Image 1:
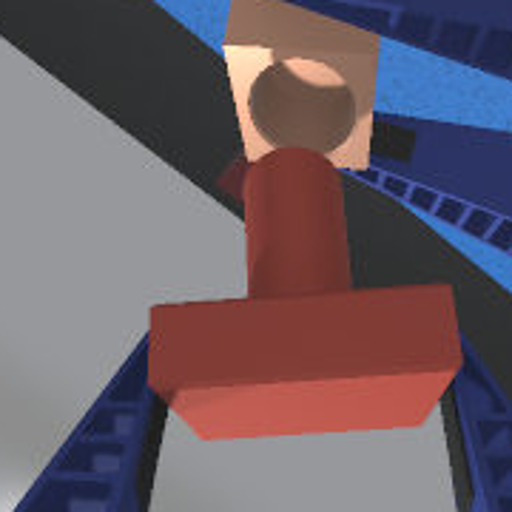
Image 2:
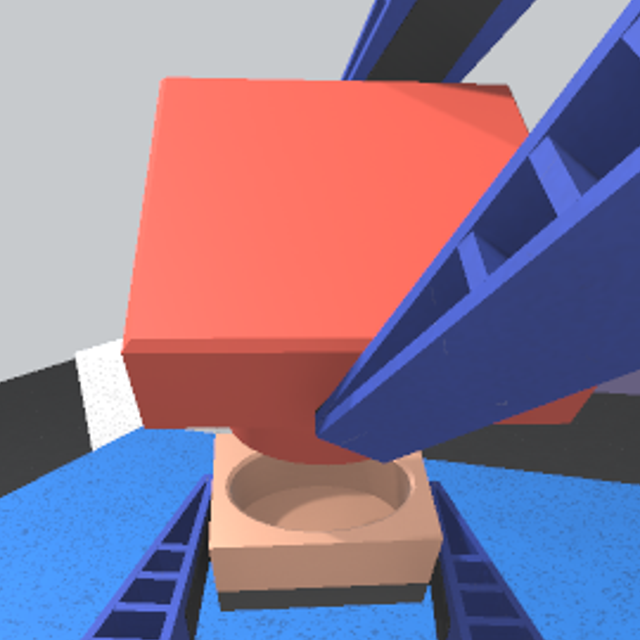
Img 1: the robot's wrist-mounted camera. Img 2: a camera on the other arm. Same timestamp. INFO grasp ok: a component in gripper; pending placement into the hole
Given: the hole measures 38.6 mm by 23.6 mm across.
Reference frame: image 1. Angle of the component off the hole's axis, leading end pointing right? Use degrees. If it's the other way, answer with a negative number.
-11
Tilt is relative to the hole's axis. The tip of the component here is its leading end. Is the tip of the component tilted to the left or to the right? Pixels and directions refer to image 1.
The tip is tilted to the left.
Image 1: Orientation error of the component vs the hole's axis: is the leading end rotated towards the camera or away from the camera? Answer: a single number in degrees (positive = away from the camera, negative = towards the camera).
3
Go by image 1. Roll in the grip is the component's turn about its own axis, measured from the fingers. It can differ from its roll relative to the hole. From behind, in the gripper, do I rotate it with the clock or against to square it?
with
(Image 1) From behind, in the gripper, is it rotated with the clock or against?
against
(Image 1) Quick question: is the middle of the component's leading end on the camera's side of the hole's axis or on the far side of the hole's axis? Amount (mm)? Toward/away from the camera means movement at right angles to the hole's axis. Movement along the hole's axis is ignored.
0 mm
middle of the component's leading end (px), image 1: x=292, y=191
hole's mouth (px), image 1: x=303, y=115
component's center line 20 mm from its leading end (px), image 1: x=298, y=276
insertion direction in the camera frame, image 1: [0.13, -0.93, 0.33]
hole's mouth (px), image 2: x=320, y=482
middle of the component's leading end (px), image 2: x=323, y=416
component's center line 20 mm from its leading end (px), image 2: x=333, y=344
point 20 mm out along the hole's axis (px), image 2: x=324, y=414
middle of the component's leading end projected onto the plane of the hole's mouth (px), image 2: x=320, y=482
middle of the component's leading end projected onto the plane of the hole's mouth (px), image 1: x=303, y=115
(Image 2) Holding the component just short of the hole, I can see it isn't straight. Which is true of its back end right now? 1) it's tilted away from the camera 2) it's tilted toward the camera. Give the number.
2
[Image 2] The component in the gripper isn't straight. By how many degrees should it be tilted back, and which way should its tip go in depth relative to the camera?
11°, tip toward the camera
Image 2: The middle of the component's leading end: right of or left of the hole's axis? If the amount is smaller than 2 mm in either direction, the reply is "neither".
neither
